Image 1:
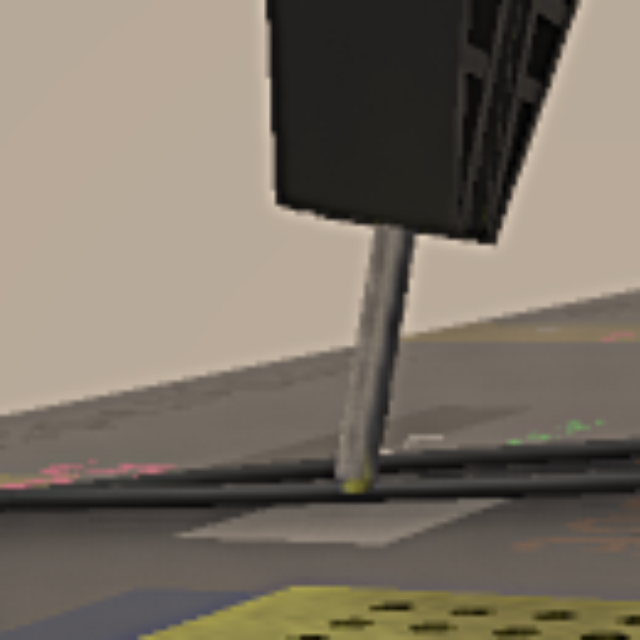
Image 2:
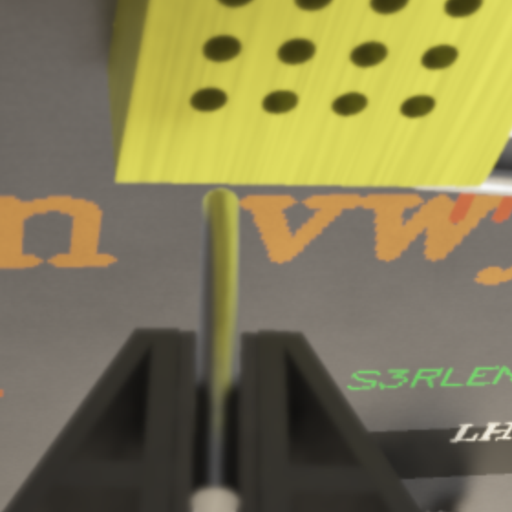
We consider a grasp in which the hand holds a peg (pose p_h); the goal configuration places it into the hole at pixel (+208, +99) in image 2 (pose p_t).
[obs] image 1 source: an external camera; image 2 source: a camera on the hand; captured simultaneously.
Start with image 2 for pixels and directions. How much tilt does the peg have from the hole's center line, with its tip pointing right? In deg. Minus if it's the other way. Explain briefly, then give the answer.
Tip at [221, 194]
30 mm back along its center line: [216, 415]
If it were straight, that would be at [257, 441]
The difference has a component of 36.1 px left
At about 10.46 px/mm, that's 36.1 / 10.46 = 3.5 mm
Its rear end leans asin(3.5 / 30) = 7° that way, so its tip points right
Answer: 7
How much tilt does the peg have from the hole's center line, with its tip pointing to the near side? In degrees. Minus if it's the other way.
-10
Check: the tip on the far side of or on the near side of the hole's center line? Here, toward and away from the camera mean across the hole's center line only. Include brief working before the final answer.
Image 2: tip at [221, 194], hole at [208, 99]
Image 1: tip at [353, 493], hole at [392, 607]
Let g be the gap along the axis, d the offset away from image 2's camera, and s the offset to the right in image 2
s ≈ -0.2 mm
In image 2 it looks 10.8 mm out along the axis: 0.76 g + 0.65 d = 10.8
In image 1 it looks -3.4 mm across the axis (right is positive): -0.98 d - 0.21 s = -3.4
Solving: g = 11.2 mm, d = 3.5 mm
Answer: far side
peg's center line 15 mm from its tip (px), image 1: [377, 341]
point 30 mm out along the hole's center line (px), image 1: [380, 301]
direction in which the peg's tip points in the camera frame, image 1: [-0.16, 0.98, 0.08]
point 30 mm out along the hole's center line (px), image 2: [241, 321]
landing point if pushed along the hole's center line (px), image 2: [209, 119]
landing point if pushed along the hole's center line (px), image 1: [358, 607]
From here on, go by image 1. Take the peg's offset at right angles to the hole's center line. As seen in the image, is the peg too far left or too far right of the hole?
Too far left
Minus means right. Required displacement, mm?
-3.4 mm
